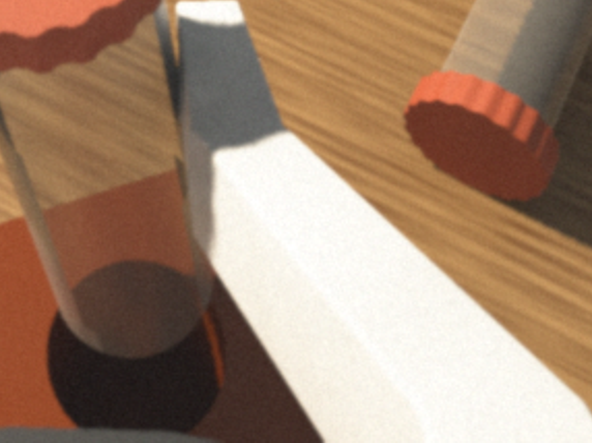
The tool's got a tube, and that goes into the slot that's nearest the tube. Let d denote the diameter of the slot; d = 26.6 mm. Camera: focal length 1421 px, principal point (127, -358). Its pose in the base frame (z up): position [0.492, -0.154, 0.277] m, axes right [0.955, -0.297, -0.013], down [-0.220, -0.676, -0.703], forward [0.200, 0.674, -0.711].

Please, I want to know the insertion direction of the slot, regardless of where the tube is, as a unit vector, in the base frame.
[0.00, 0.00, -1.00]
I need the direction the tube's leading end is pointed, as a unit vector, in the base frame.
[0.09, -0.06, -0.99]
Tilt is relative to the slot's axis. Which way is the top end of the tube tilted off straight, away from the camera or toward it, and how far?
Away from the camera, 2 degrees
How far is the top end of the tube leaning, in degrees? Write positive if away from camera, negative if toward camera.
+2°
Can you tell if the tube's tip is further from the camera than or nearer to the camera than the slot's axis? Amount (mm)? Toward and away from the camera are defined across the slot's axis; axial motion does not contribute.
Further, 6.2 mm
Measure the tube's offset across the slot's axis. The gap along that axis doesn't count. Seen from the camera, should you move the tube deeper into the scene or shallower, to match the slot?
Shallower
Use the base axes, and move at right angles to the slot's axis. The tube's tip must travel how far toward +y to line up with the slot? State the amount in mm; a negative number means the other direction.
-5.9
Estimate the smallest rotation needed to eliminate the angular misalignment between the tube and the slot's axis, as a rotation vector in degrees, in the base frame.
[3, 5, 0]
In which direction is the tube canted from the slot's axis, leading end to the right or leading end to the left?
Right
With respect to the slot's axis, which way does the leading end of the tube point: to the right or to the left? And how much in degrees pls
Right, 6 deg
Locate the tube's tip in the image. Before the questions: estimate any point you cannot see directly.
(134, 275)
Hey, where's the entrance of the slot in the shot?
(136, 351)
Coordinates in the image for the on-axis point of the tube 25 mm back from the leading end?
(113, 198)
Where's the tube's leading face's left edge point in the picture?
(63, 280)
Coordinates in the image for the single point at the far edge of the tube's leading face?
(133, 205)
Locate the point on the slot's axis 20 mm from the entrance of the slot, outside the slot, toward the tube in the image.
(134, 300)
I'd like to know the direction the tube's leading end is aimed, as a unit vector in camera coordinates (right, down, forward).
[0.12, 0.72, 0.69]
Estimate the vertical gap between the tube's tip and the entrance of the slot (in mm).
12.4 mm
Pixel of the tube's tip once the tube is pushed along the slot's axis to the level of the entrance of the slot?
(135, 307)
